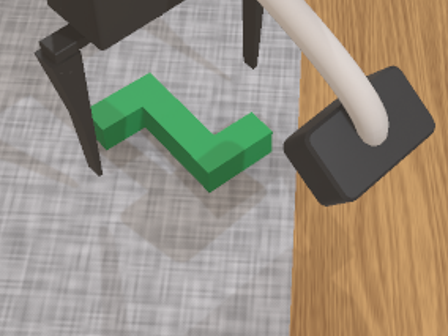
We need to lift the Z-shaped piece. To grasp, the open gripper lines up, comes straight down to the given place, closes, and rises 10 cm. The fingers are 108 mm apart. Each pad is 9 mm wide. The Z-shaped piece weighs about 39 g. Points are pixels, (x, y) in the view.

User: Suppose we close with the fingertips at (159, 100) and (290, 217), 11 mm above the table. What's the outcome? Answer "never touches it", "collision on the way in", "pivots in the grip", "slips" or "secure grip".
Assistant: collision on the way in
